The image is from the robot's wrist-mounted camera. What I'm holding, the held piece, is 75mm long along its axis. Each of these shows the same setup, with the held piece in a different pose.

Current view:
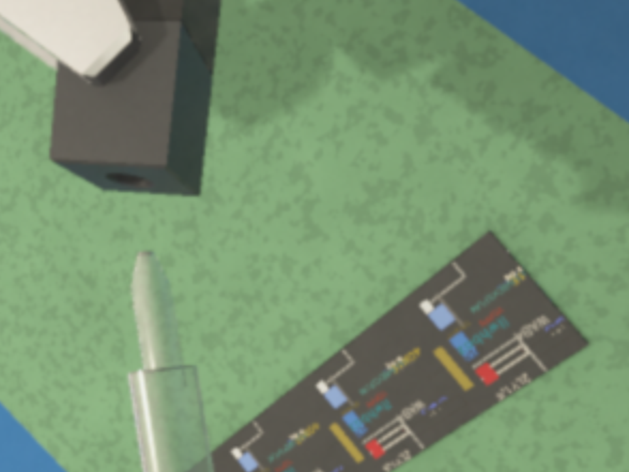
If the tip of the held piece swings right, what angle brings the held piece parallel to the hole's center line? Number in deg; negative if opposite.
14

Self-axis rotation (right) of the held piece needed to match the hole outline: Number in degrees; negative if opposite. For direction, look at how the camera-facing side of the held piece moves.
0

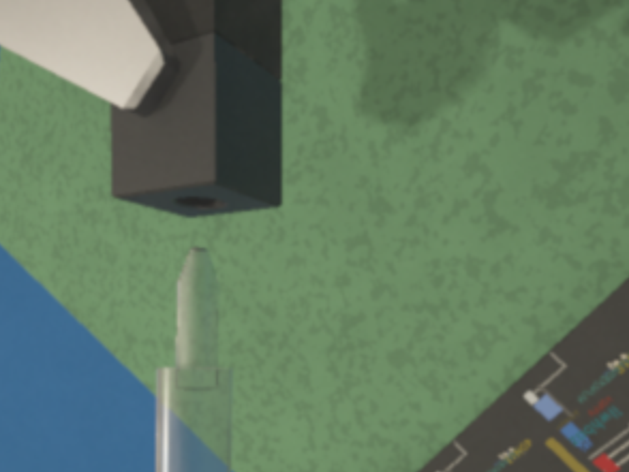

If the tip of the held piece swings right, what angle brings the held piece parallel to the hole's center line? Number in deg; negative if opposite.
-1

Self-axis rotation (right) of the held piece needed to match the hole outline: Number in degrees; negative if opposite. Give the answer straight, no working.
-11

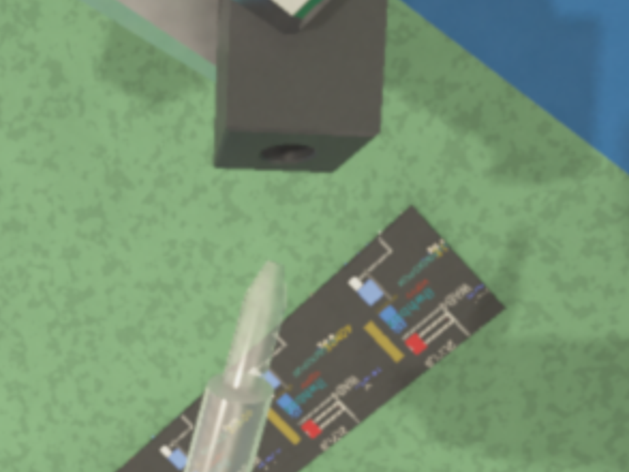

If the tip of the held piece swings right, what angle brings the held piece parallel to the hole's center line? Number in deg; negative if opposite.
-13

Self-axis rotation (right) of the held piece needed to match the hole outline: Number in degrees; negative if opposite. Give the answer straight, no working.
17

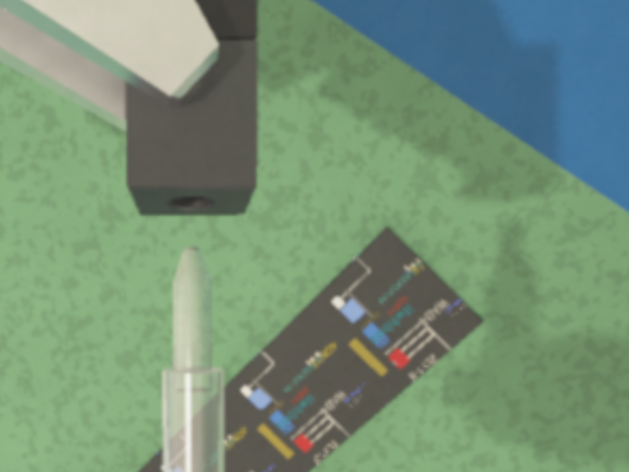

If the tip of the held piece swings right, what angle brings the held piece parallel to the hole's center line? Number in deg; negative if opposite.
0

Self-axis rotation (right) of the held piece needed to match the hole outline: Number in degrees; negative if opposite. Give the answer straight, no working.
0

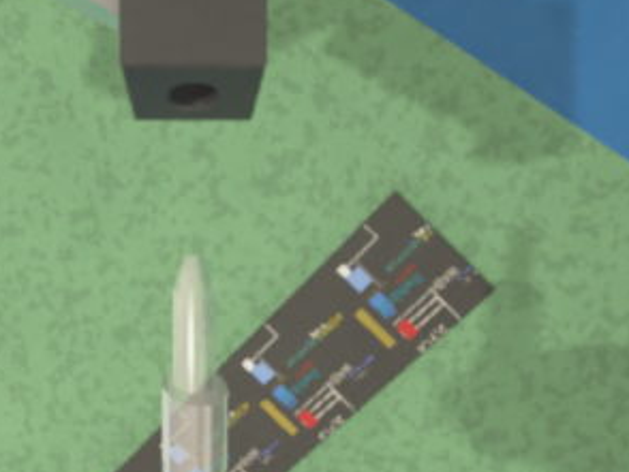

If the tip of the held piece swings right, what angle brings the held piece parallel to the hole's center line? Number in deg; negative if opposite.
0

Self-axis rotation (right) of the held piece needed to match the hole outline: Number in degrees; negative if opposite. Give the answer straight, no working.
-5

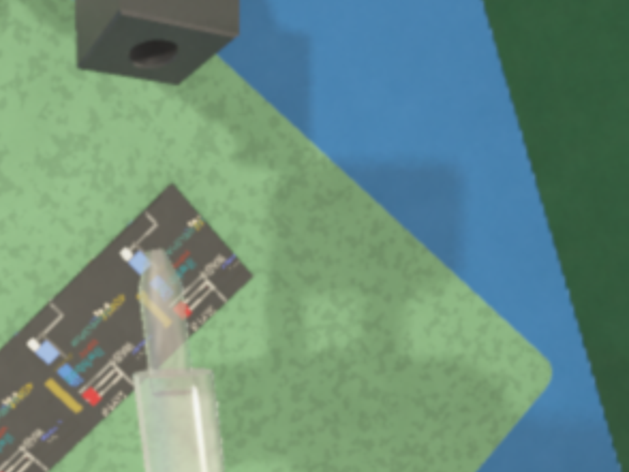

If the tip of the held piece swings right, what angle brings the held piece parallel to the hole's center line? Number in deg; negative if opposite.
7

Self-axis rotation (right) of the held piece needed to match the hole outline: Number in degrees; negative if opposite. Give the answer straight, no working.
-1

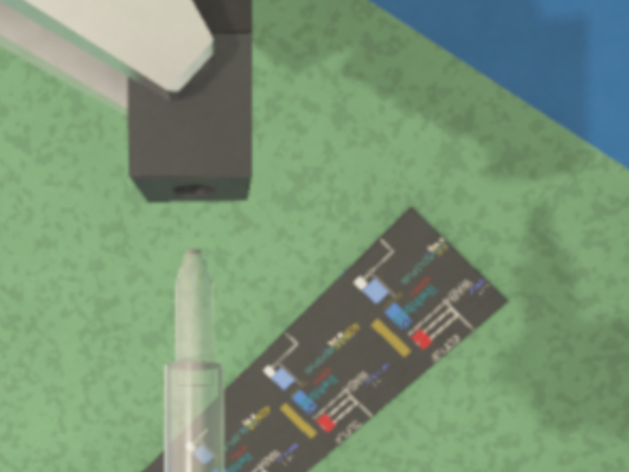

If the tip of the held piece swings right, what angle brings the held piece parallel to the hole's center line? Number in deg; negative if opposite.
0

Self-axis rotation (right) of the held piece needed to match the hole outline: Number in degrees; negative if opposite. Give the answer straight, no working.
-3

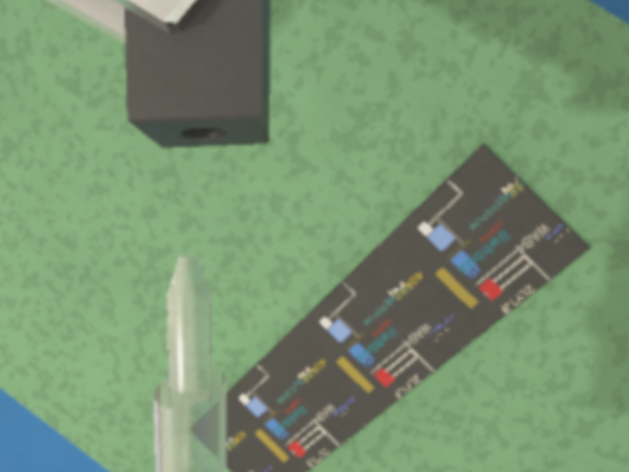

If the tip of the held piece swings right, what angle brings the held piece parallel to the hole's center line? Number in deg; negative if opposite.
0

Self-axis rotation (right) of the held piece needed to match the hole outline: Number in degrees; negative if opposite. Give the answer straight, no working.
4
